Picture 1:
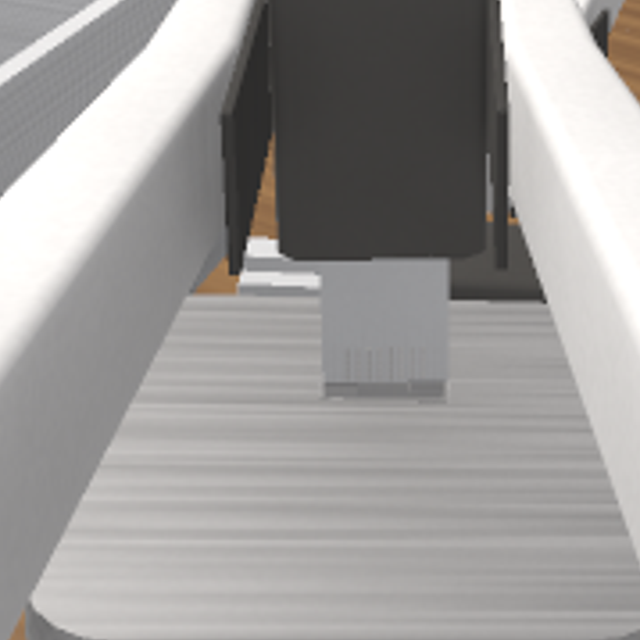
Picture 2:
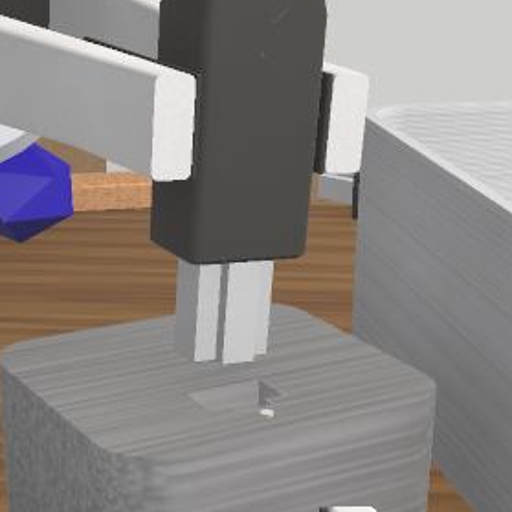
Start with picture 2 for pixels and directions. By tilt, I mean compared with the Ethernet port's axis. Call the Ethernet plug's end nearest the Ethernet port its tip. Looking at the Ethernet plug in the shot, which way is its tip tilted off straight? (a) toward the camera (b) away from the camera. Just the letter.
a

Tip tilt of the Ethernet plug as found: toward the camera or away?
As found, the tip is tilted 2° toward the camera.

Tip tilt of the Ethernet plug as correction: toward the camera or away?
As correction, the tip should be tilted 2° away from the camera.

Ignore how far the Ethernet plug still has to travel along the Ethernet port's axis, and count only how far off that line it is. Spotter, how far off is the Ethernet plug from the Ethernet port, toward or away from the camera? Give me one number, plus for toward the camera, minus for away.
-4.3 mm

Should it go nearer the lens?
Yes

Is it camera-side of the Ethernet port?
No.

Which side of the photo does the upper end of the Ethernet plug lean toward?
The right.

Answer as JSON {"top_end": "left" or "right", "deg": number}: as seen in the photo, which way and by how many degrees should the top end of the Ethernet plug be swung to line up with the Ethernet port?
{"top_end": "left", "deg": 3}

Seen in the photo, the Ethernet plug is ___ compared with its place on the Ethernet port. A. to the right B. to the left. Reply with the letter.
B

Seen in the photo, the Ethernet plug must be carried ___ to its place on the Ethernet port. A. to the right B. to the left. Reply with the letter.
A

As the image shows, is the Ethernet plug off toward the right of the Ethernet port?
No
